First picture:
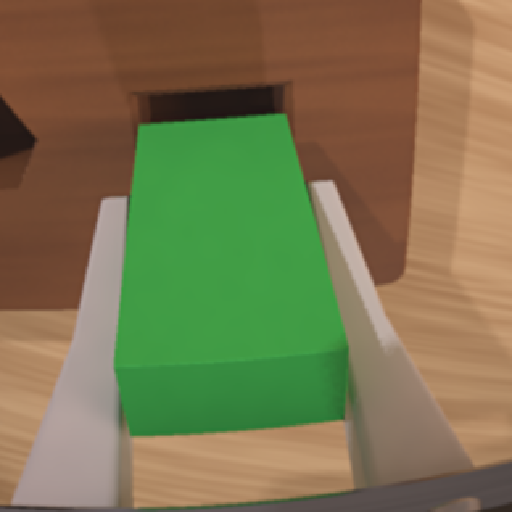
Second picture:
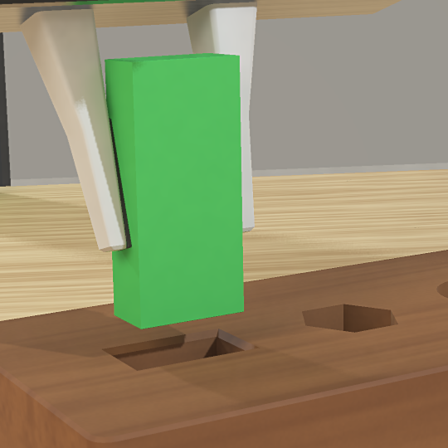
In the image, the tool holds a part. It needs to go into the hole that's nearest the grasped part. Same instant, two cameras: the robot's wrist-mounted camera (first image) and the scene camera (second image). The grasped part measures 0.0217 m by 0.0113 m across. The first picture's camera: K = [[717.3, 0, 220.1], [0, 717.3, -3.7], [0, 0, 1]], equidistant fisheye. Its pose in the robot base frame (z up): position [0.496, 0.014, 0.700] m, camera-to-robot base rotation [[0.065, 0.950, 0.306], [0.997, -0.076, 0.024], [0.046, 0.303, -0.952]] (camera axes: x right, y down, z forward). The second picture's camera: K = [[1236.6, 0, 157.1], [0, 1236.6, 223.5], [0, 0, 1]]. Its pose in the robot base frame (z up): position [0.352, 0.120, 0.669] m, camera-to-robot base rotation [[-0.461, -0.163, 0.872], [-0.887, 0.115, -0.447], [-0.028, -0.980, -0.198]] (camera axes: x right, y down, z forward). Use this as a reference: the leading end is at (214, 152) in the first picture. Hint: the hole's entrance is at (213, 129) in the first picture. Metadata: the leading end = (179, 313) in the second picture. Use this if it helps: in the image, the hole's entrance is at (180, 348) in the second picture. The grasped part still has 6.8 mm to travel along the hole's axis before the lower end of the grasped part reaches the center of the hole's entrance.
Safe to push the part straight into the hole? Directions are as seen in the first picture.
Yes. It's lined up and straight, so slide it straight in.
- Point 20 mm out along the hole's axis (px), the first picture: (219, 199)
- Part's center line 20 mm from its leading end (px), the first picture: (221, 230)
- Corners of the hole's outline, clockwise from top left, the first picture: (136, 98), (285, 87), (287, 158), (145, 169)
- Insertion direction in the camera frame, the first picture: [-0.05, -0.30, 0.95]
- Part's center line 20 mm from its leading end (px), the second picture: (176, 209)
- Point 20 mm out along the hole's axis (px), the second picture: (177, 245)
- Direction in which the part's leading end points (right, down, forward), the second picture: [0.03, 0.98, 0.19]
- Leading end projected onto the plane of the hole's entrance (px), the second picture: (179, 348)
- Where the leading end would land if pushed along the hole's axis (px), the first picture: (213, 131)
